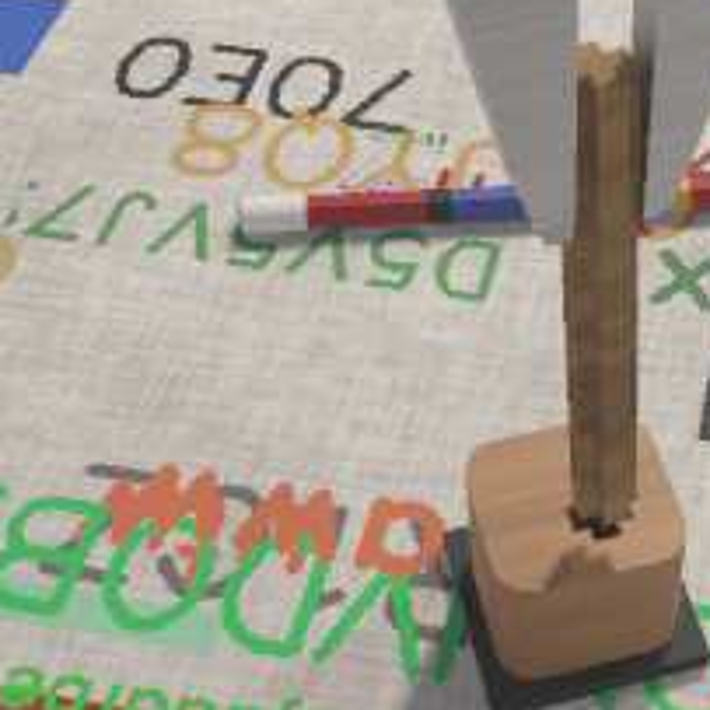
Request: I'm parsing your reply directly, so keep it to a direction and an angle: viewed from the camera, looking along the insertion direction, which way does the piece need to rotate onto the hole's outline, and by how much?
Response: clockwise 7°
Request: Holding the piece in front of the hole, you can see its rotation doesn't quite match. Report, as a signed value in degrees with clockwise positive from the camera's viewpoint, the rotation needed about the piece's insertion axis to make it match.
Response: +7 degrees
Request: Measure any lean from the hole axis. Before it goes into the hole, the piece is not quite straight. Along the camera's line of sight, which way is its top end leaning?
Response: Away from the camera
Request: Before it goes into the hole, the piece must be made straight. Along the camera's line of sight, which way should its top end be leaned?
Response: Toward the camera
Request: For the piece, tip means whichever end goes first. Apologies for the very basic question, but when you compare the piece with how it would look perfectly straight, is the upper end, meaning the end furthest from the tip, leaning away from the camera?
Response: Yes
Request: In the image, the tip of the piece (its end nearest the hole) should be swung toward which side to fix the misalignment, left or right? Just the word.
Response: left
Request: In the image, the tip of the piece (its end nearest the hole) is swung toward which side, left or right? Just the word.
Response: right
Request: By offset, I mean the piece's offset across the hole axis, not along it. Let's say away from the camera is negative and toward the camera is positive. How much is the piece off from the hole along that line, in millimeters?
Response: +4 mm
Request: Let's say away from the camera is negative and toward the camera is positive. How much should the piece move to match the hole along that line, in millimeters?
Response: -4 mm
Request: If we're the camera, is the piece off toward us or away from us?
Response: toward us
